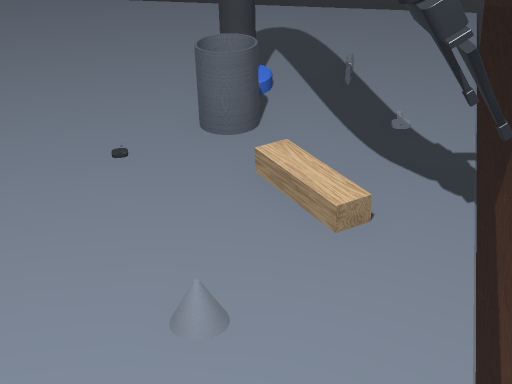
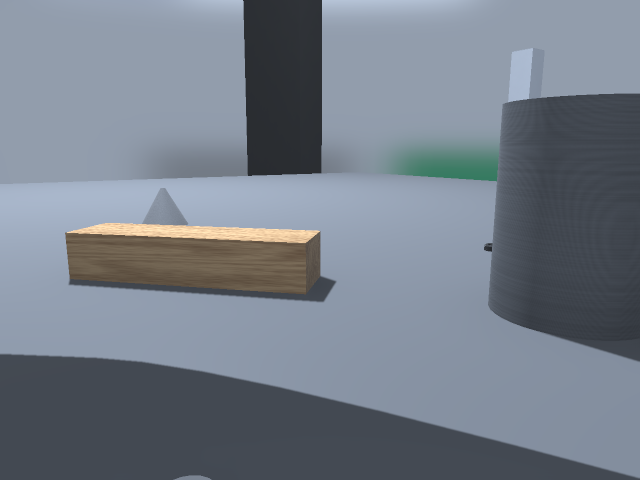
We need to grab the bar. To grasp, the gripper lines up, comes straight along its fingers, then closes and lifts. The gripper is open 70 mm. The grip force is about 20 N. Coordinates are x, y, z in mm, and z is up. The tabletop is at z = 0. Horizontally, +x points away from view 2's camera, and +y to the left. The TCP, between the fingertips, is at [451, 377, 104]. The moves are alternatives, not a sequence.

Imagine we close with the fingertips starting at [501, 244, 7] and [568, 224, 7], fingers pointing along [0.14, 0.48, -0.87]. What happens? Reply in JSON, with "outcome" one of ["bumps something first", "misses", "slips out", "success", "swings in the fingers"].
{"outcome": "success"}

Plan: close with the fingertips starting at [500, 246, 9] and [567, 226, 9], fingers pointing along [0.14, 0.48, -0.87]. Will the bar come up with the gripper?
Yes

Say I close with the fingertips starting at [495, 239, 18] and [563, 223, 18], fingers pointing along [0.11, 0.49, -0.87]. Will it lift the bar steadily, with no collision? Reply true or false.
true

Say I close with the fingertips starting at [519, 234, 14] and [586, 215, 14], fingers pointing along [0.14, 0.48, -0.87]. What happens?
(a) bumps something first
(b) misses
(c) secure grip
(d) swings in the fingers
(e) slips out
a

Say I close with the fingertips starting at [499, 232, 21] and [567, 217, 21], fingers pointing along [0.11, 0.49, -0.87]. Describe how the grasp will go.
It's held firmly, and lifts cleanly.

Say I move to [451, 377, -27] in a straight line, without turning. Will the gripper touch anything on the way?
Yes

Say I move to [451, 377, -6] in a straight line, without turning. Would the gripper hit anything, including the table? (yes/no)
yes

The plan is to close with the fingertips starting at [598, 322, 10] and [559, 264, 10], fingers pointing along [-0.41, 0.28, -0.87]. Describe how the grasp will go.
A finger hits the bar on the way in.

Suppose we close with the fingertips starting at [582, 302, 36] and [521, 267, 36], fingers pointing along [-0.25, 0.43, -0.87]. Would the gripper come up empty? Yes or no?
Yes

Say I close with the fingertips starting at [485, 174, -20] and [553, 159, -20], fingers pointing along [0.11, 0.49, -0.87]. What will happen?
A finger hits the table on the way in.

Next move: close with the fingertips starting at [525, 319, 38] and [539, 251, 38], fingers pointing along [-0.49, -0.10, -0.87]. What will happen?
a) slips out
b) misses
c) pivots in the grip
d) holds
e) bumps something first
b
